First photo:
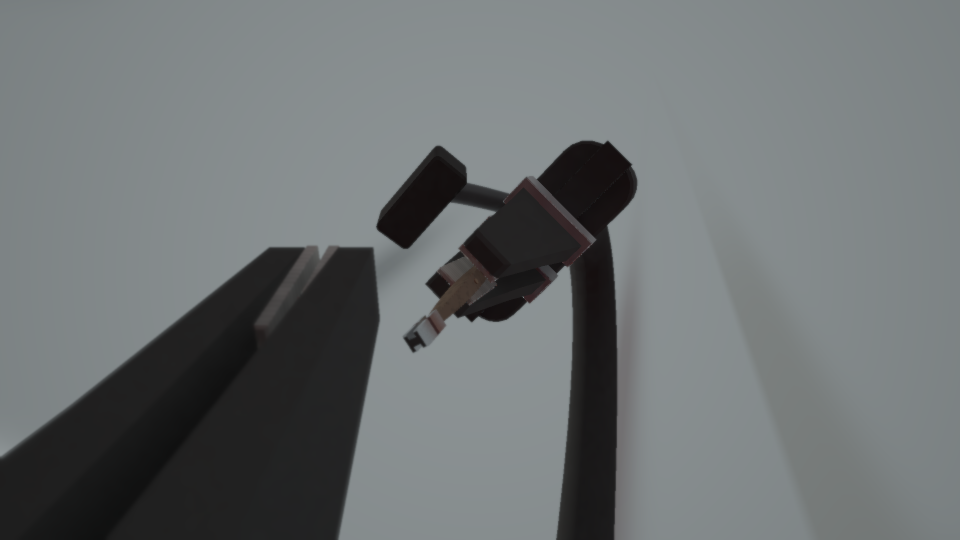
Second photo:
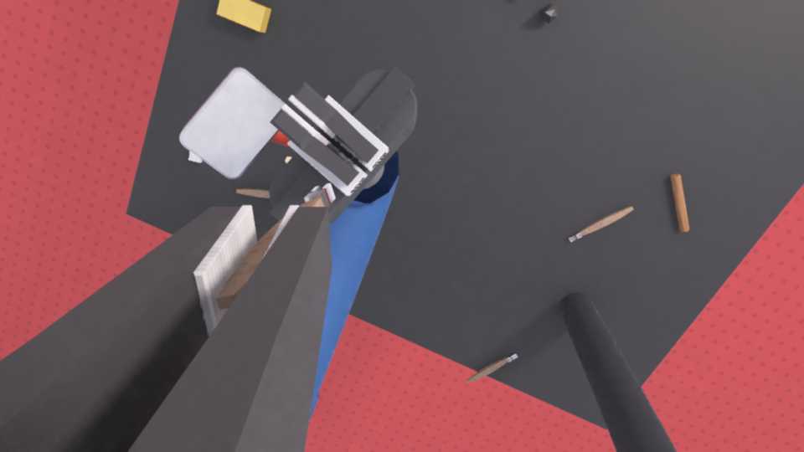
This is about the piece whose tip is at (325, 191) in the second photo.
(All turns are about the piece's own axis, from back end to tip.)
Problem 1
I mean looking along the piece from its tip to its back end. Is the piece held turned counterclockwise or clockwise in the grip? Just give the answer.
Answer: clockwise
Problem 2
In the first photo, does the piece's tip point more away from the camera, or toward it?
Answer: toward
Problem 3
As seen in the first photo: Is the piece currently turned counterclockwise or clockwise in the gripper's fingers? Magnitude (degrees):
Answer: 16 deg clockwise
